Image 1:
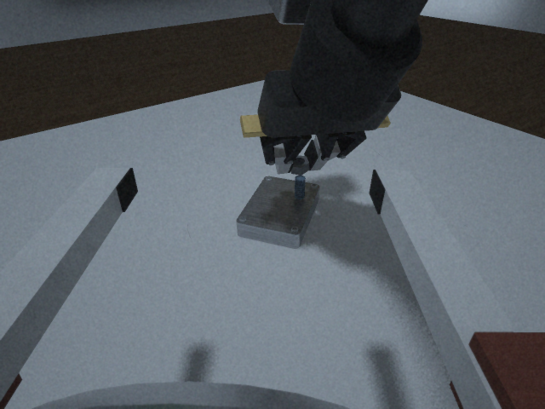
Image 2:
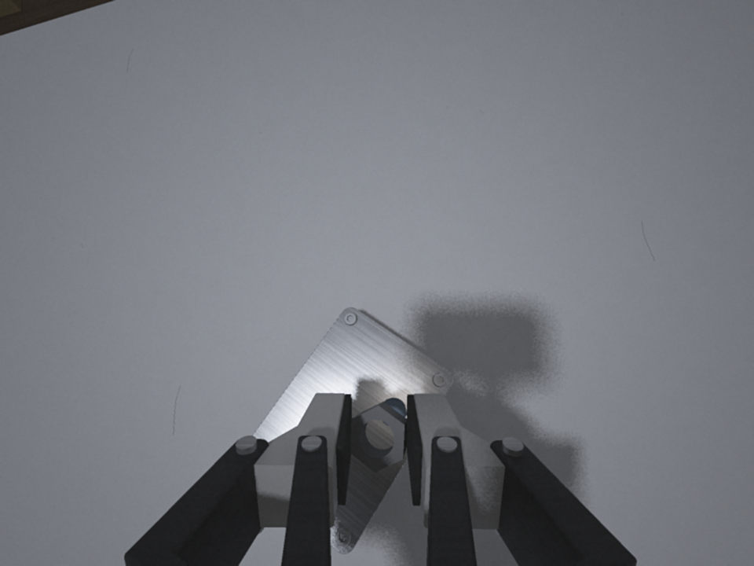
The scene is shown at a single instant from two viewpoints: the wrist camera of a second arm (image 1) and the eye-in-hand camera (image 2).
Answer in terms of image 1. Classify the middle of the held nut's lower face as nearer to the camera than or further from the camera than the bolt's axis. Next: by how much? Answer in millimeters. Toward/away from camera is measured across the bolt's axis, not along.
5.9 mm nearer

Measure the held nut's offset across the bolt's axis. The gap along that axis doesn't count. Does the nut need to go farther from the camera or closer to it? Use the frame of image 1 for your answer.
Farther from the camera, by 5.9 mm.

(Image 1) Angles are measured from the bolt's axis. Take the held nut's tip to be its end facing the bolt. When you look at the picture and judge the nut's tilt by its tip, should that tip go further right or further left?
The tip should go further left.

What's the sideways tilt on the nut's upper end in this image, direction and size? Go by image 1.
Left, 3.8°

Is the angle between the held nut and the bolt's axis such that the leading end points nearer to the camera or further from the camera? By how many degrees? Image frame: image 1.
9.3° further

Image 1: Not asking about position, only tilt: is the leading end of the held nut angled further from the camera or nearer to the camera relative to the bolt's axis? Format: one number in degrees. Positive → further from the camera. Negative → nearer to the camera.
9.3

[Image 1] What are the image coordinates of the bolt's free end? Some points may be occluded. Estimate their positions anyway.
(300, 177)

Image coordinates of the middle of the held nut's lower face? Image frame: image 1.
(299, 168)

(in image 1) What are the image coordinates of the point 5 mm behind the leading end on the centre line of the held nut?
(298, 164)

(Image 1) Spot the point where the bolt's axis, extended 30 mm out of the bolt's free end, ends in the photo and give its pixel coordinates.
(301, 148)

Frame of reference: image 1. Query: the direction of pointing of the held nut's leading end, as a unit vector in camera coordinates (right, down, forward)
[0.09, 0.70, 0.71]

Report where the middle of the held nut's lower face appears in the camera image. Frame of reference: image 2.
(381, 431)

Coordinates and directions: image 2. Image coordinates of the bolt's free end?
(392, 412)

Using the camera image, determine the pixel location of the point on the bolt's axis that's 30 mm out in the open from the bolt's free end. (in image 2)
(389, 417)

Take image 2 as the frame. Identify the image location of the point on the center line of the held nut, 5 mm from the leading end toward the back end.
(378, 435)

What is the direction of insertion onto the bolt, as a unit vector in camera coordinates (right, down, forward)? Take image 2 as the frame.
[0.07, 0.31, 0.95]

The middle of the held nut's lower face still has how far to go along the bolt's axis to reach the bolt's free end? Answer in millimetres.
12.7 mm

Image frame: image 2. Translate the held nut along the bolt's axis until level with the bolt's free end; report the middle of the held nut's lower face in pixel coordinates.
(383, 427)

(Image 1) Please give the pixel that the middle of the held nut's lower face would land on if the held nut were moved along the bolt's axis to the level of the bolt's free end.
(298, 181)

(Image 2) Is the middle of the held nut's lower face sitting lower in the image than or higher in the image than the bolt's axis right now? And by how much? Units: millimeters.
5.1 mm lower

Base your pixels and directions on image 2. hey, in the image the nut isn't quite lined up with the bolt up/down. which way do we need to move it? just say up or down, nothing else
up
